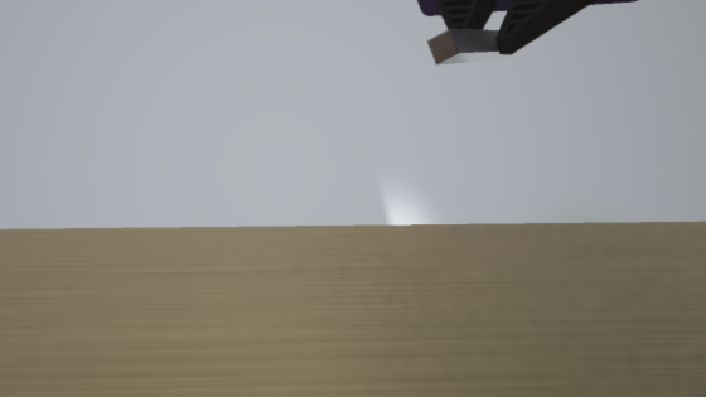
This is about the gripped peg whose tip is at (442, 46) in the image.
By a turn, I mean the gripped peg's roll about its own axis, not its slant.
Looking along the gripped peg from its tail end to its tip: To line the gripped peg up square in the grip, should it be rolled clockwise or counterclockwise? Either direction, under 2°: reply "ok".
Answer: Counterclockwise
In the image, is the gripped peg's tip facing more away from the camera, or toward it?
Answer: Toward
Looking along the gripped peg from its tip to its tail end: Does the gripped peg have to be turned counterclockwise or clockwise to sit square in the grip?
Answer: Clockwise
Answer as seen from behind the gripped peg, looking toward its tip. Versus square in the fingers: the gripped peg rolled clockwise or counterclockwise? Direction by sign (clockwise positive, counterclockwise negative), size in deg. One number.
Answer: +25
